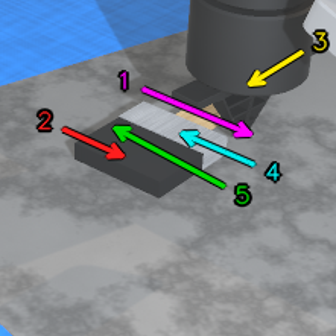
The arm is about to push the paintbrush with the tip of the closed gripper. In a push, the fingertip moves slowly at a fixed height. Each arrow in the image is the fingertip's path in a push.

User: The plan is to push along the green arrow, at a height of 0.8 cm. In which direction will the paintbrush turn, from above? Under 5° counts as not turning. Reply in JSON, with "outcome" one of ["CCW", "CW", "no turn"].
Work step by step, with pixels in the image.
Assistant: The push goes from [223, 185] to [115, 128].
In the image, it goes mostly left.
The center of mass is at [179, 130].
The push's line passes below the center of mass.
Pushing left, below the center of mass, turns it clockwise.
Answer: {"outcome": "CW"}
